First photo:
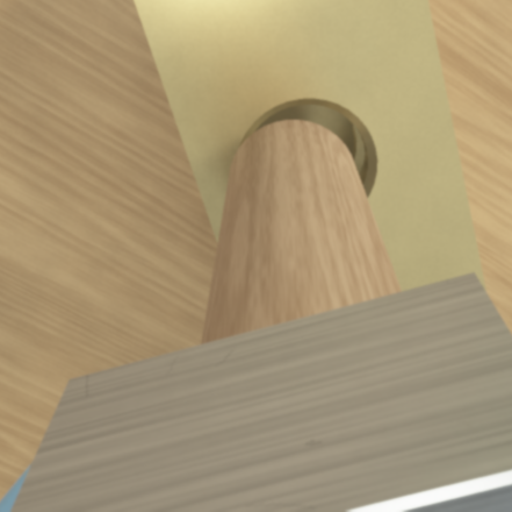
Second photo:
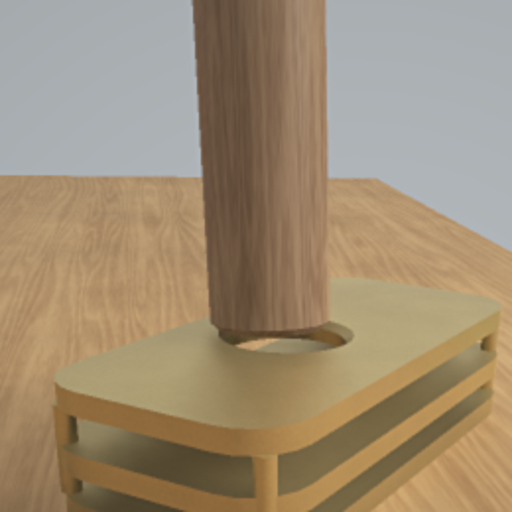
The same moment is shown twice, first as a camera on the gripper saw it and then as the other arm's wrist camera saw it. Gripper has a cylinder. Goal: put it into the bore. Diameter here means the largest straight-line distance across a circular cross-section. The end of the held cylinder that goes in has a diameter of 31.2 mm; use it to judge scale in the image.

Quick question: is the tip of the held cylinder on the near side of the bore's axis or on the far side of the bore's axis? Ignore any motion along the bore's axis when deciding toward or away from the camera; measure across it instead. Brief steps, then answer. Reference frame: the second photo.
The second photo: leading end at (270, 327), bore at (286, 333)
The first photo: leading end at (292, 179), bore at (306, 168)
Let g be the gap along the axis, d the offset away from the second photo's camera, and s the offset to the right in the second photo
s ≈ -4.2 mm
In the second photo it looks 1.6 mm out along the axis: 0.96 g + 0.27 d = 1.6
In the first photo it looks 1.2 mm out along the axis: 0.35 g - 0.83 d - 0.43 s = 1.2
Solving: g = 1.3 mm, d = 1.3 mm
Answer: far side

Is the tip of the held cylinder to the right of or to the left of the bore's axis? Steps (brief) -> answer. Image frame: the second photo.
Leading end at (270, 327), bore at (286, 333)
Gap along the axis ≈ 1.3 mm
Pushed straight in, it lands at (270, 332)
Its miss has a component of 15.9 px left
Scale that way ≈ 3.82 px/mm
Offset = 15.9 / 3.82 = 4.2 mm
Answer: left

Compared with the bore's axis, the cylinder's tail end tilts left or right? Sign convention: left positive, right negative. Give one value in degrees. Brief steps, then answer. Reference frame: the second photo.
Leading end at (270, 327)
50 mm back along its center line: (263, 124)
If it were straight, that would be at (269, 124)
The difference has a component of 6.6 px left
At about 4.14 px/mm, that's 6.6 / 4.14 = 1.6 mm
Its tail end leans asin(1.6 / 50) = 2° that way, so its leading end points right
Answer: +2

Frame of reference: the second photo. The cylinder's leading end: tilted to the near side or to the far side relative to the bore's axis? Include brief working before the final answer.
If it were straight, the cylinder would be seen about 75° from end-on
It's seen about 79° from end-on
Its tail end leans 79 - 75 = 4° to the far side, so its leading end points to the near side
Answer: near side
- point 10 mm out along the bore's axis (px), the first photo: (312, 182)
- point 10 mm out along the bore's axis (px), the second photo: (286, 295)
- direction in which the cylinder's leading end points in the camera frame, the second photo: [0.00, 0.94, 0.33]
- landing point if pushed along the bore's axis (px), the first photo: (292, 177)
